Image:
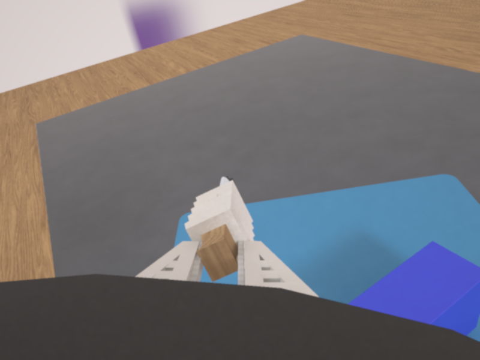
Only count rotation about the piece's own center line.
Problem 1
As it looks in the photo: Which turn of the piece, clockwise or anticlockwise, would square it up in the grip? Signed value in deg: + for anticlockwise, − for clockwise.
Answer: -25.4

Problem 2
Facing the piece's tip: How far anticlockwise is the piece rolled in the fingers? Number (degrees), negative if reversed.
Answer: -25.4
